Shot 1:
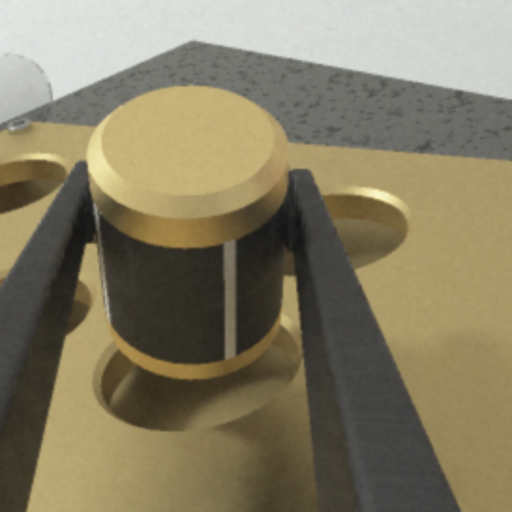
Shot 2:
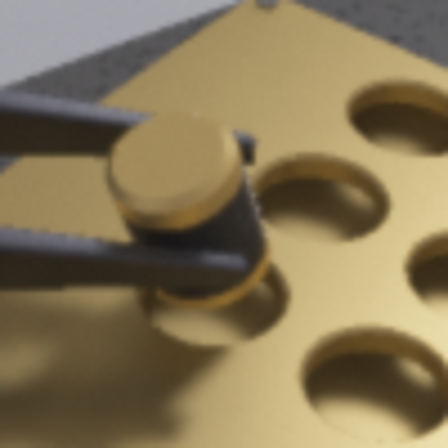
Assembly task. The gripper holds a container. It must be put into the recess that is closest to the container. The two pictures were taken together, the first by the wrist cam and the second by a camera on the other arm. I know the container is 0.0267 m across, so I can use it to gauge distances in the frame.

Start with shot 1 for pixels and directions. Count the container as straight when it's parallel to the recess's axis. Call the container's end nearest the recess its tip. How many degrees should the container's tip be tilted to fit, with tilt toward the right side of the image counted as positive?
7°
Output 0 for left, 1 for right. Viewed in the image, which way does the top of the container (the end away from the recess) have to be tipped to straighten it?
0
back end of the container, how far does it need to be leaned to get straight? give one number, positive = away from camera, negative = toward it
+18°
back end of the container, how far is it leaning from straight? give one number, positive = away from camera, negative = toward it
-18°
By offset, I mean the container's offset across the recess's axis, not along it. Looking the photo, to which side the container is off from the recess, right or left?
Right
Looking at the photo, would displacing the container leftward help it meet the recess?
Yes
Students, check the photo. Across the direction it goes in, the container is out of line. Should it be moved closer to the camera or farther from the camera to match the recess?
Farther
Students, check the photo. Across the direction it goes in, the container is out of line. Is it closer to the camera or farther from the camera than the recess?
Closer
